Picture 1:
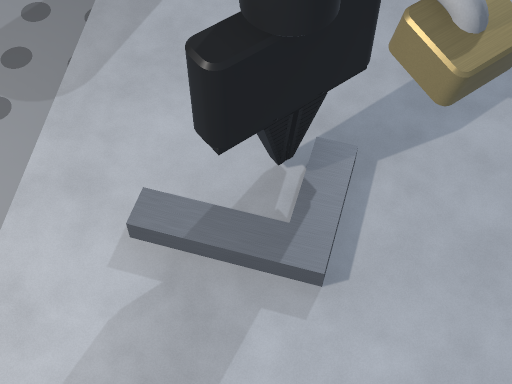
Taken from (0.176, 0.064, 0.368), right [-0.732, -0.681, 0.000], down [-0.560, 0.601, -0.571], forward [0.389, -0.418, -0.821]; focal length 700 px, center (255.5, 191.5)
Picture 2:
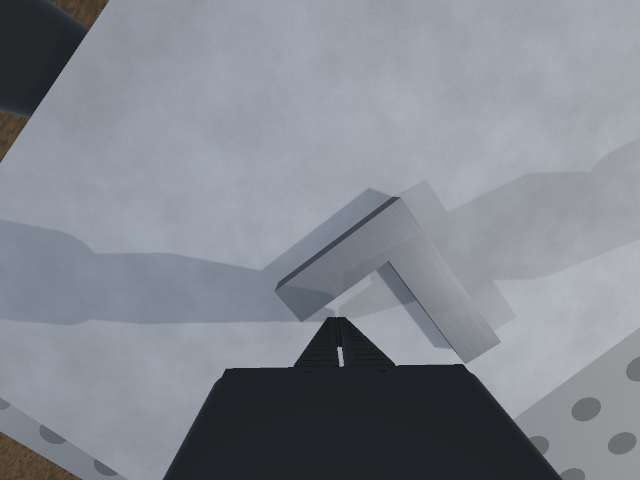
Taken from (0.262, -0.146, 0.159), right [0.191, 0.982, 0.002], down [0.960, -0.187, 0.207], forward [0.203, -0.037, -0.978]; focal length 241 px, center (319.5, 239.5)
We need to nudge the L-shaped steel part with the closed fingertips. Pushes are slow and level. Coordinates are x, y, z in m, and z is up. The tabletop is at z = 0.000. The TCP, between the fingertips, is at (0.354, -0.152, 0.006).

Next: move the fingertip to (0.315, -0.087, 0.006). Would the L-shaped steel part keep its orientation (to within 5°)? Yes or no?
Yes

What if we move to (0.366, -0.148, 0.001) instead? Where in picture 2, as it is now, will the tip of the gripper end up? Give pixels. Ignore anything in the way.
(344, 333)

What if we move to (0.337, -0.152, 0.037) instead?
(334, 325)

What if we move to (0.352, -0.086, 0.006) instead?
(430, 303)
